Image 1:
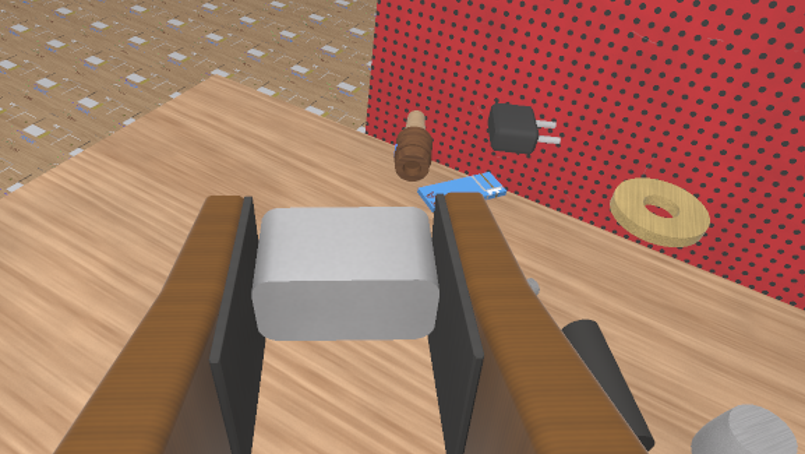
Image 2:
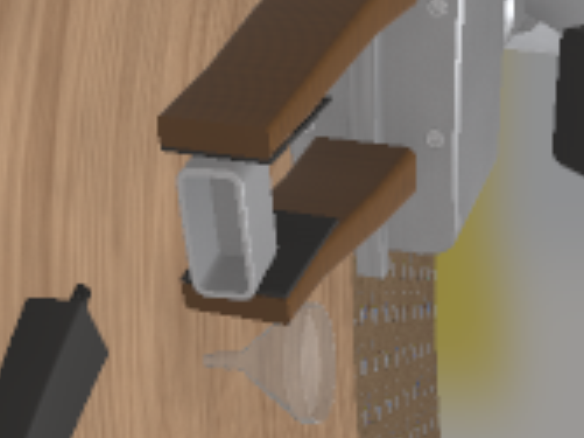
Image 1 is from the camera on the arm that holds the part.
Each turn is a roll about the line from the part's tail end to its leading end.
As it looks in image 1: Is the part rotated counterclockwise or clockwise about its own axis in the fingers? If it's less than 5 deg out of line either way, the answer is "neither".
neither

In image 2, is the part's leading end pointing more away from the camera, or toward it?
Toward
